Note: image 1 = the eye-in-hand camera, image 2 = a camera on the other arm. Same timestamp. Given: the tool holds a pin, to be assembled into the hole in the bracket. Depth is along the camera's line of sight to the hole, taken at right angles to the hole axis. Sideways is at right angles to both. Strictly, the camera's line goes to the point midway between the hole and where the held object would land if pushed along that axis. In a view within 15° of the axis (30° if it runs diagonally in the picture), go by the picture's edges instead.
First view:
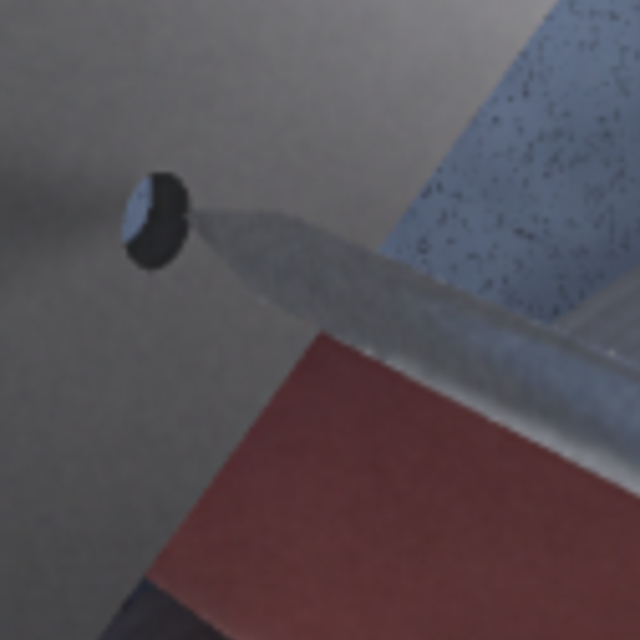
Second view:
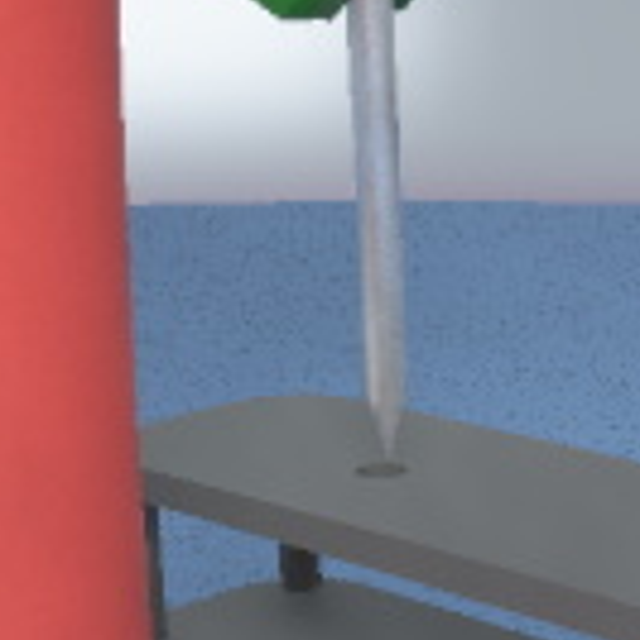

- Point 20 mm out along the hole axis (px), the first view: [422, 351]
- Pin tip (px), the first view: [190, 215]
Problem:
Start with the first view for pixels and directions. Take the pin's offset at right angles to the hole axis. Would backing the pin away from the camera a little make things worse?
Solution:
Yes
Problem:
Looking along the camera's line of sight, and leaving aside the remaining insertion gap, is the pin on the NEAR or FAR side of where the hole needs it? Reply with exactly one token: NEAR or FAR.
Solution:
FAR
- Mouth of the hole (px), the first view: [157, 220]
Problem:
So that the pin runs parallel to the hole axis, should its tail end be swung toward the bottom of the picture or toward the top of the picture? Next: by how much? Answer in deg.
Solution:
0°
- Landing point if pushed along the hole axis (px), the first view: [171, 206]
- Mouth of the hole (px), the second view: [381, 470]
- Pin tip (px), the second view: [388, 457]
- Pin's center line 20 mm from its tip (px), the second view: [381, 267]
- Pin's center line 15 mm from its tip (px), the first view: [385, 308]
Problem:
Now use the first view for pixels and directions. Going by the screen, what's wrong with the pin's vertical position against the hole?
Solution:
It's high
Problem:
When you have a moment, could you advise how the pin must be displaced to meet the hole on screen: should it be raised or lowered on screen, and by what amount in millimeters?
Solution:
Lowered, 1 mm
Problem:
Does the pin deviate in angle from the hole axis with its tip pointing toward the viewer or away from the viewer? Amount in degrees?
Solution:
0°
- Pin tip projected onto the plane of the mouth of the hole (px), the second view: [388, 473]
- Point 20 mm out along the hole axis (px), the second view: [373, 283]
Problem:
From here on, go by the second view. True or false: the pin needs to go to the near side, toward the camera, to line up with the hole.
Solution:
False
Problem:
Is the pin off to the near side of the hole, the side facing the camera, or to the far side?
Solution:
near
